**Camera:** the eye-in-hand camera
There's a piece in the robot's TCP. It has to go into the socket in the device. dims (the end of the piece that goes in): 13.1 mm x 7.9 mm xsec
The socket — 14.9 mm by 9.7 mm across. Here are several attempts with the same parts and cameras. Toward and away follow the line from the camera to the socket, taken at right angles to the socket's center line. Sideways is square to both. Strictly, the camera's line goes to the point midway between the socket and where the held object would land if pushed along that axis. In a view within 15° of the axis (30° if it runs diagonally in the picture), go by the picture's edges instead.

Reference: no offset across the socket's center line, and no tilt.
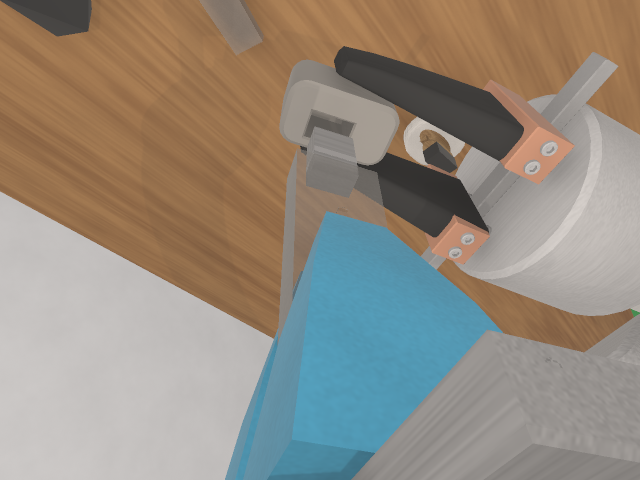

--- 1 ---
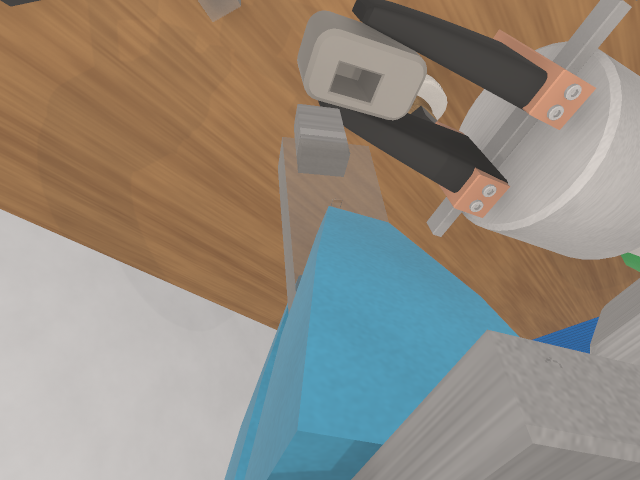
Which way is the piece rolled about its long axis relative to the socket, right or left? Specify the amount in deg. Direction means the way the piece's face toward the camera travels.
Left, 9°

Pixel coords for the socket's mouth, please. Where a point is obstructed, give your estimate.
x=355, y=84

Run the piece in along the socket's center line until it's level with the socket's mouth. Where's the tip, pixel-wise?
x=311, y=101

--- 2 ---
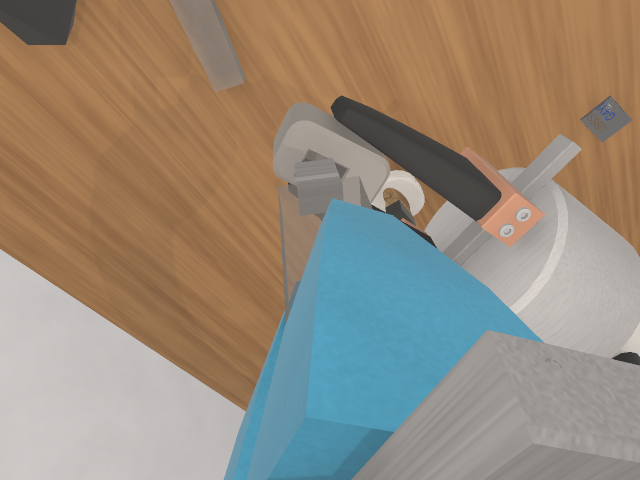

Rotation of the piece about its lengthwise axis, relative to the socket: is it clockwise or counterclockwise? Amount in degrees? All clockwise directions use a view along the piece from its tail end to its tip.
Counterclockwise, 33°

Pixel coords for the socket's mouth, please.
x=321, y=172

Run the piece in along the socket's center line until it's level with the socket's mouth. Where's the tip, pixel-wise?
x=314, y=169

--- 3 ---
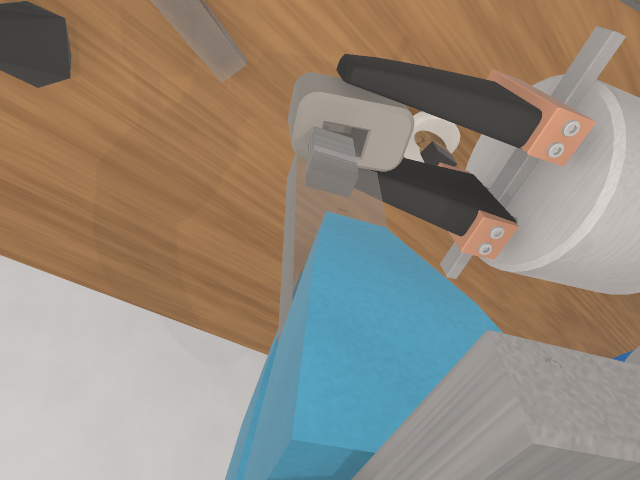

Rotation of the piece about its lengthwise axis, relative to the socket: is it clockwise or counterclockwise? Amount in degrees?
Clockwise, 6°

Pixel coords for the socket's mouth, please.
x=343, y=141

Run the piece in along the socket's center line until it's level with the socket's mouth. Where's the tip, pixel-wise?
x=329, y=141

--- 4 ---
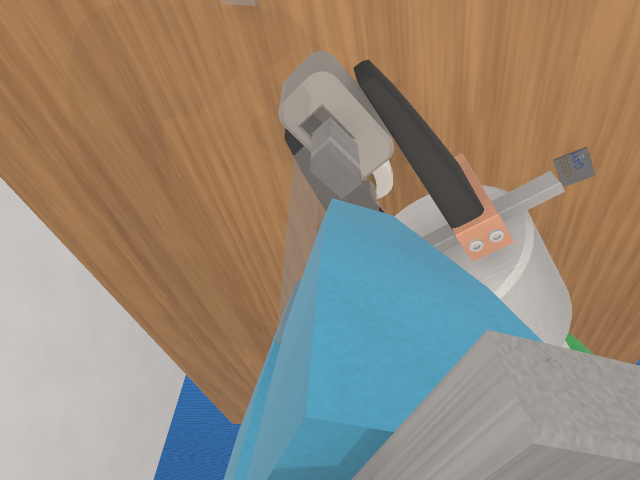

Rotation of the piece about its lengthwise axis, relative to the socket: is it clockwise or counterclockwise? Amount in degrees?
Counterclockwise, 1°

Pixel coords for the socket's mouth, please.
x=326, y=132

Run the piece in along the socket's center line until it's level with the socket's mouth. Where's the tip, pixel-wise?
x=335, y=134

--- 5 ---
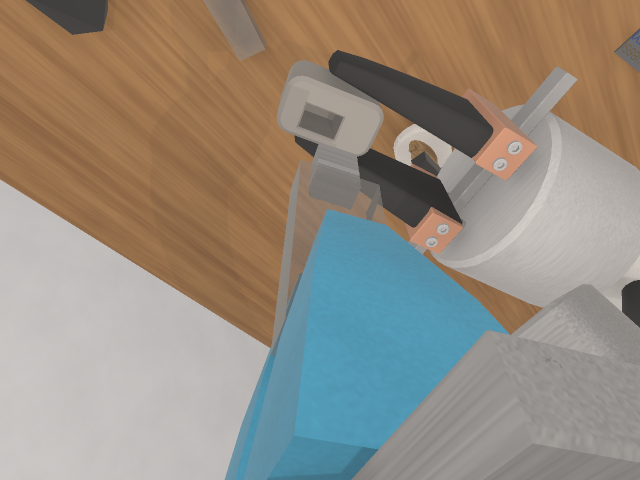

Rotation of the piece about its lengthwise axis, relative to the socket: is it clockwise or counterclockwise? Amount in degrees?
Counterclockwise, 3°

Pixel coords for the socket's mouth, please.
x=320, y=122

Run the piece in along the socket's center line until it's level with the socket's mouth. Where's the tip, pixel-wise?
x=332, y=126

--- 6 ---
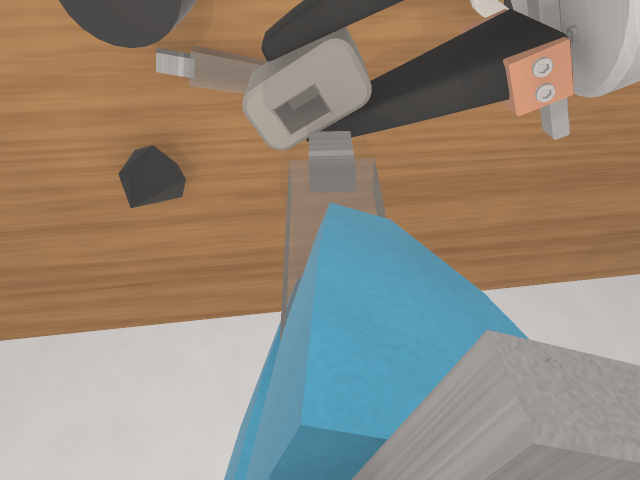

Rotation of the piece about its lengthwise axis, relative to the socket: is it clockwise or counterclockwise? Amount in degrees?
Clockwise, 30°

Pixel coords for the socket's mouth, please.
x=302, y=111

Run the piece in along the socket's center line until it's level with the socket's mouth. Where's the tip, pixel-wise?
x=329, y=138

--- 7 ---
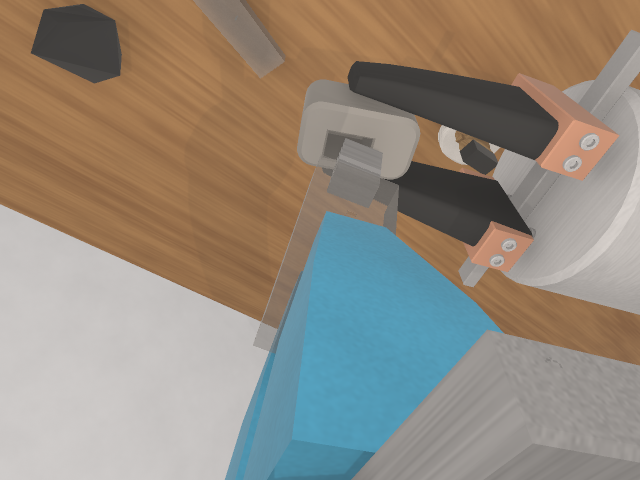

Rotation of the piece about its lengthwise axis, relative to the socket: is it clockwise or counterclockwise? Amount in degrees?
Clockwise, 8°

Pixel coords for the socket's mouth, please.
x=347, y=149

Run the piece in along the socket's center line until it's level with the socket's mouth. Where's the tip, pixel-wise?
x=359, y=151
